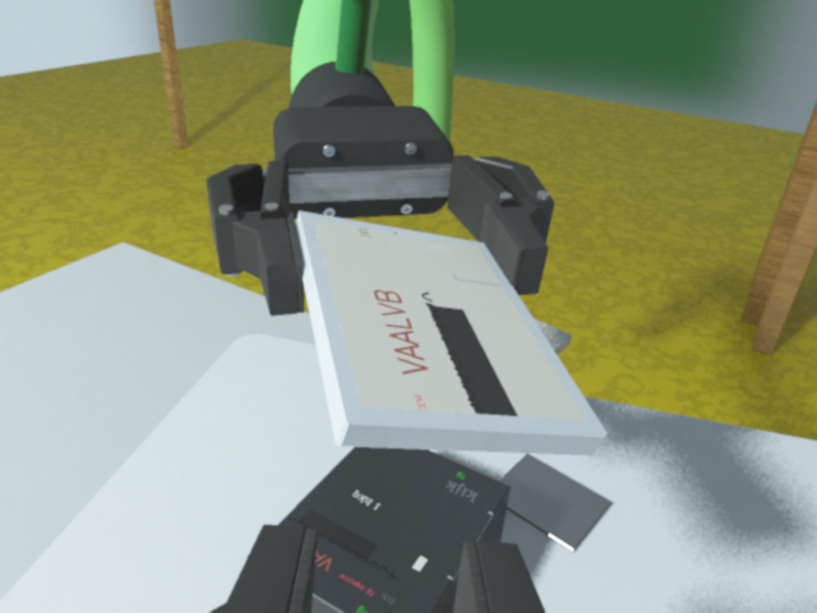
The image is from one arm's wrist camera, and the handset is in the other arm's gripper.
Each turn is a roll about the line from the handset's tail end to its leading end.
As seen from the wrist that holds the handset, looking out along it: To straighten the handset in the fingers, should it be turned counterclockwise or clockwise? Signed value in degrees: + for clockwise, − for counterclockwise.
14.2
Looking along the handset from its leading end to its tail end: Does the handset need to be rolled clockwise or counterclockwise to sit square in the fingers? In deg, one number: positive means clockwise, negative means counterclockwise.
-14.2
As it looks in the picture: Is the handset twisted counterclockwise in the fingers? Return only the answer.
No
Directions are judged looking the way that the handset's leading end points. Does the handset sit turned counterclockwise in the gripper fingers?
Yes
